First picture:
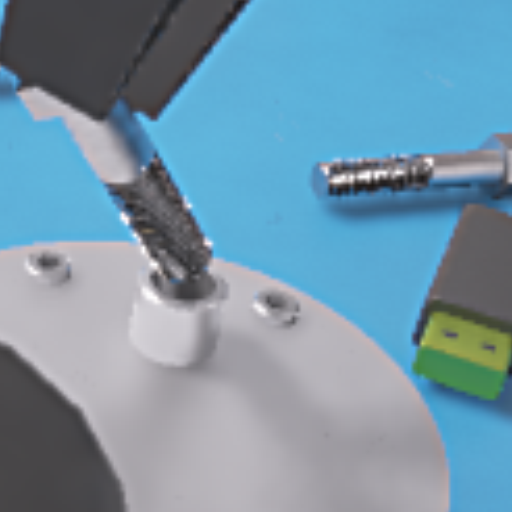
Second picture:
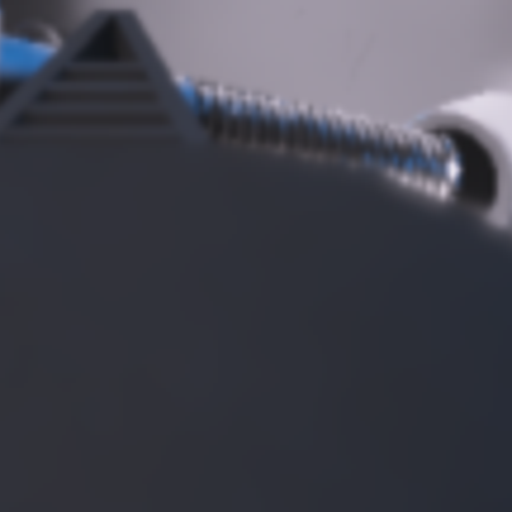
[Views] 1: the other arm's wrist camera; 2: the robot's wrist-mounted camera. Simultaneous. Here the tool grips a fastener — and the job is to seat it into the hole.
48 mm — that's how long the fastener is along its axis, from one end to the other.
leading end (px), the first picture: (185, 260)
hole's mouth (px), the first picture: (183, 281)
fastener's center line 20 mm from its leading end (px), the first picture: (136, 178)
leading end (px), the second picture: (433, 182)
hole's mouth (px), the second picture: (450, 179)
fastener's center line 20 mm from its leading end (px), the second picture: (224, 137)
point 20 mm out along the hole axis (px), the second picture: (335, 221)
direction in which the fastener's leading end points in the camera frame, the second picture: [0.80, 0.18, 0.58]
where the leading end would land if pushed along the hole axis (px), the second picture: (451, 175)
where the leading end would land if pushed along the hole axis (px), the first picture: (181, 280)
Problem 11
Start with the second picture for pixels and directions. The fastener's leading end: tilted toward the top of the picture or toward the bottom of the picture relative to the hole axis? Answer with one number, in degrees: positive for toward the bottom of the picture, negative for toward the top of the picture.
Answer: 26
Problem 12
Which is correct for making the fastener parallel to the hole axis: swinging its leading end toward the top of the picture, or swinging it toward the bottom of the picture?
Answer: up
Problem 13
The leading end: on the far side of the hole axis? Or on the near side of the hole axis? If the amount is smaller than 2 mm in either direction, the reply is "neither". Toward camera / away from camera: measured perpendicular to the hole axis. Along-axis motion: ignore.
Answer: neither
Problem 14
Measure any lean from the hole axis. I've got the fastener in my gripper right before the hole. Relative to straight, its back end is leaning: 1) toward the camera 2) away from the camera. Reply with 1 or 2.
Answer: 2
